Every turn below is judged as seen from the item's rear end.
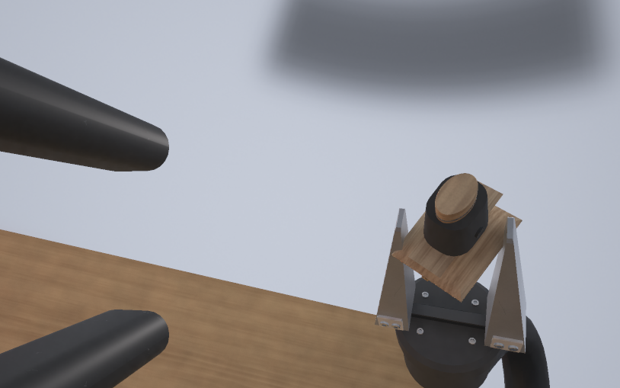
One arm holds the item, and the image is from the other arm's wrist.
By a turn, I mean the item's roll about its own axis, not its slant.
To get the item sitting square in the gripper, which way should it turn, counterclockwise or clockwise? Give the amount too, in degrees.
clockwise, 28°
